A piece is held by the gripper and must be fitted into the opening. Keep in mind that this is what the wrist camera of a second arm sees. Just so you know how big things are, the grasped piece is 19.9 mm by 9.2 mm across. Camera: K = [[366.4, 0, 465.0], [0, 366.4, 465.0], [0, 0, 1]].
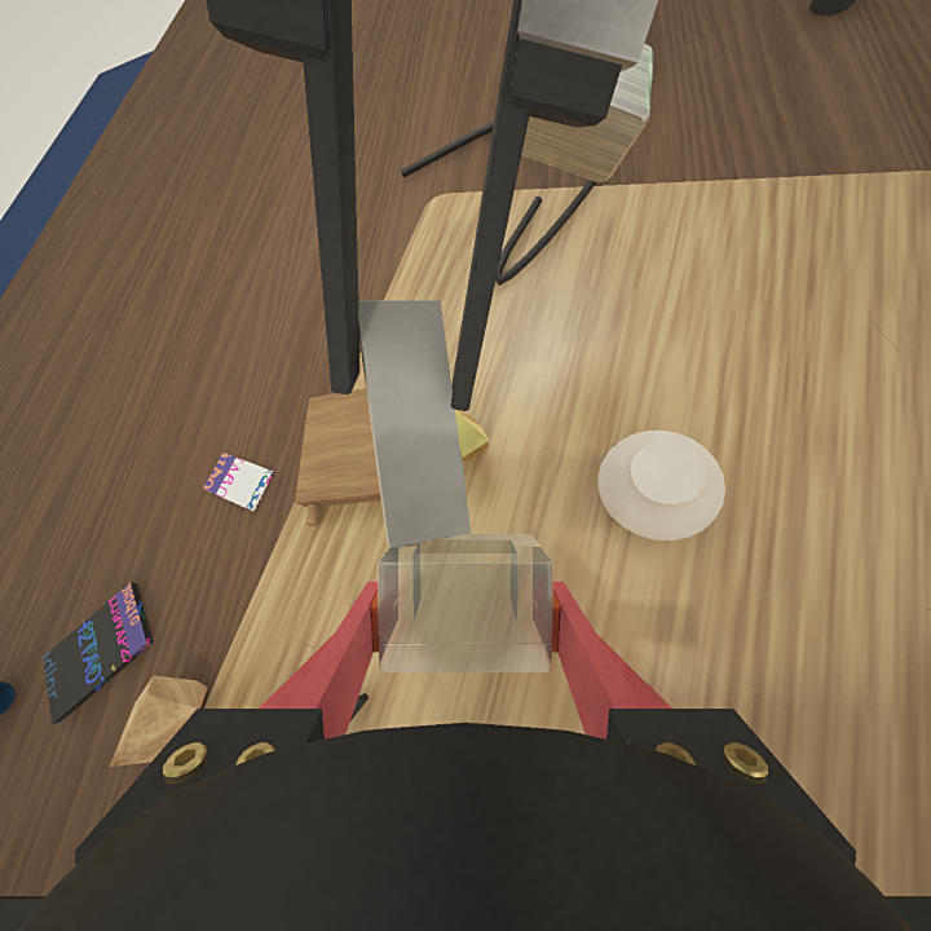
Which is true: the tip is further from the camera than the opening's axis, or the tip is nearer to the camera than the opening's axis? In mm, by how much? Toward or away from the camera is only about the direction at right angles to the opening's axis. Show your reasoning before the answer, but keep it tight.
Tip at (428, 537), opening at (465, 546)
Gap along the axis ≈ 2.2 mm
Pushed straight in, it lands at (428, 545)
Its miss has a component of 0.8 px further from the camera
Scale that way ≈ 1.03 px/mm
Offset = 0.8 / 1.03 = 0.8 mm
Answer: further, 0.8 mm
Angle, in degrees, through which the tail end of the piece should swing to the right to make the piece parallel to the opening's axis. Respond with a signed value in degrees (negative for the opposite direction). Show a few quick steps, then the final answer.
Tip at (428, 537)
50 mm back along its center line: (401, 338)
If it were straight, that would be at (427, 335)
The difference has a component of 26.4 px to the left
At about 4.07 px/mm, that's 26.4 / 4.07 = 6.5 mm
Its tail end leans asin(6.5 / 50) = 7° that way, so its tip points to the right
Answer: 7
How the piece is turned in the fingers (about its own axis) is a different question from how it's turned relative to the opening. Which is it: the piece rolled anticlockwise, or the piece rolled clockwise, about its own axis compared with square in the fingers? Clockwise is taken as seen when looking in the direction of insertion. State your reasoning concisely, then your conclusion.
Across its tip, its midline runs from (388, 544) to (465, 530)
Square in the fingers, that would run from (388, 543) to (467, 531)
So it's rolled about 10° anticlockwise
Answer: anticlockwise
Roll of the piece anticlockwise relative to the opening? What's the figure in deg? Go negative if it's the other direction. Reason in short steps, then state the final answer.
Across its tip, its midline runs from (388, 544) to (465, 530)
Matched to the opening, that would run from (389, 542) to (467, 532)
So it's rolled about 17° anticlockwise
Answer: 17
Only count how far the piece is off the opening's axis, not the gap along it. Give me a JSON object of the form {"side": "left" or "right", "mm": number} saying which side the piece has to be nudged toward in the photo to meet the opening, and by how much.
{"side": "right", "mm": 9.3}
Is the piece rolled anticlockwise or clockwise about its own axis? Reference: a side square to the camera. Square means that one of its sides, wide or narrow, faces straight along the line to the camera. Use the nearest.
anticlockwise
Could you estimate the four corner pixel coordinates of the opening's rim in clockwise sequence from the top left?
(420, 539), (510, 539), (517, 553), (413, 553)
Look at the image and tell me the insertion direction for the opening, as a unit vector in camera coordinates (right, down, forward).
[0.00, 1.00, 0.04]
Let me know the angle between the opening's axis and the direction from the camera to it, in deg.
75 deg
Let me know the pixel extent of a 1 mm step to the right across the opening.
4.0
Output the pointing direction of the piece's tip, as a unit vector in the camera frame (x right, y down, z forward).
[0.13, 0.99, 0.02]
